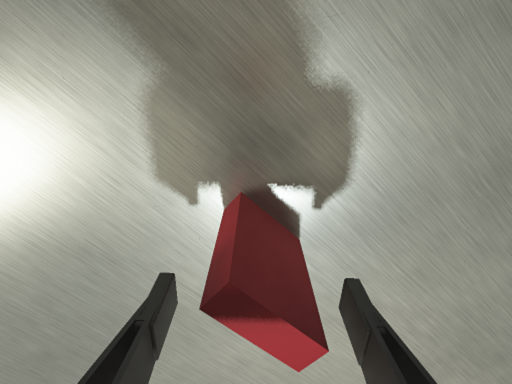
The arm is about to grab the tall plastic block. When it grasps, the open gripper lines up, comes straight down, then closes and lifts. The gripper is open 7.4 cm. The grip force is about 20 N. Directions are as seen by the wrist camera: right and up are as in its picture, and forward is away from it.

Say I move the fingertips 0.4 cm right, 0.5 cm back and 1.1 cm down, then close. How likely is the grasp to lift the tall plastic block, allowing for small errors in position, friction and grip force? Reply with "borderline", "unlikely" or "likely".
likely
